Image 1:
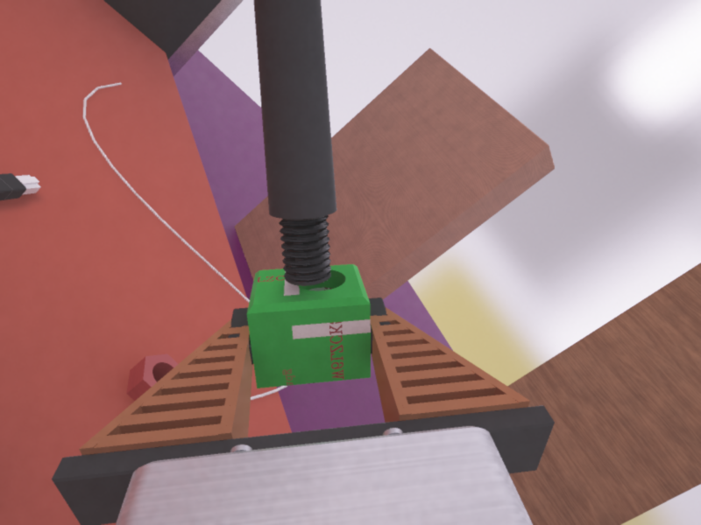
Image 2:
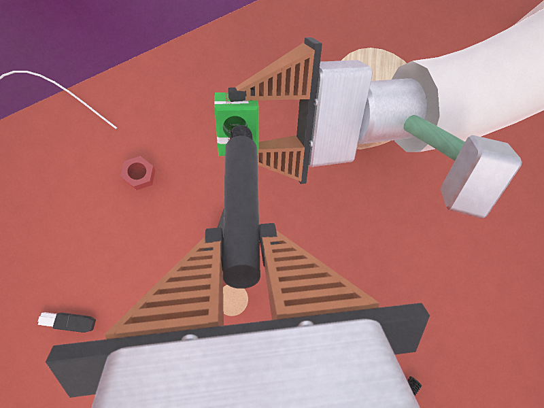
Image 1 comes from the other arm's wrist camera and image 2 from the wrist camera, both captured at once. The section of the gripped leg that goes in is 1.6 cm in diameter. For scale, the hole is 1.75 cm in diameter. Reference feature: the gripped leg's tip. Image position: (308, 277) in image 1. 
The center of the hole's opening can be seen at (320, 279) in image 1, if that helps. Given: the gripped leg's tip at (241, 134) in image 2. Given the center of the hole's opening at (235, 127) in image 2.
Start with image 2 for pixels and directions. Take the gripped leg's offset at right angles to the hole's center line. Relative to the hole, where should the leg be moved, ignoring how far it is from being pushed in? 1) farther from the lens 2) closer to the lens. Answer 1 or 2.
2
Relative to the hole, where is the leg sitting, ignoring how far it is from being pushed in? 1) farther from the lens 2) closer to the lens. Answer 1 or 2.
1
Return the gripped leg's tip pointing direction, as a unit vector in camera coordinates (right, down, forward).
[-0.08, -0.62, 0.78]
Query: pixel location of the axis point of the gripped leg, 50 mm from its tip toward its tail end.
(241, 173)
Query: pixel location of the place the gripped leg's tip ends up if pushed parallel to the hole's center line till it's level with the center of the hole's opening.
(240, 133)
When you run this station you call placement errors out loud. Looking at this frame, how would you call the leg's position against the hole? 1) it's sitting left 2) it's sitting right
2
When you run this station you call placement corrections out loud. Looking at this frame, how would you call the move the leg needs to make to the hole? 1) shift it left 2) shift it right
1
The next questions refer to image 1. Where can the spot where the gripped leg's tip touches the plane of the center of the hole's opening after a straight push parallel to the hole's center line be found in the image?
(308, 285)
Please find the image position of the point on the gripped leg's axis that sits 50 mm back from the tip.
(296, 119)
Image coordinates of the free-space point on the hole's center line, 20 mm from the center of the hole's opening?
(317, 224)
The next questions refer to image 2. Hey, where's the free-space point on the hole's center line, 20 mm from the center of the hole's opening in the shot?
(236, 140)
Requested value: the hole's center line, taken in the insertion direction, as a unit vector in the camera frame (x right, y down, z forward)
[-0.13, -0.61, 0.78]
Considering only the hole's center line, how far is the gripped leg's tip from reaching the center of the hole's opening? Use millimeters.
2.9 mm
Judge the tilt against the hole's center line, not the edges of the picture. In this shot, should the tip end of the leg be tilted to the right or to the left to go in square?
It should be tilted to the left.
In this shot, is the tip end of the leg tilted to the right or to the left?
It's tilted to the right.
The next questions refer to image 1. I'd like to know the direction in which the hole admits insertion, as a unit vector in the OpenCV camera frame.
[0.02, 0.92, 0.39]
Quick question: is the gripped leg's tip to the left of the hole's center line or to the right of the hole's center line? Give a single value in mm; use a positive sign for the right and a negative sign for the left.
-4.2
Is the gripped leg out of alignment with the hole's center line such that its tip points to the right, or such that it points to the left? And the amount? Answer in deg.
0°
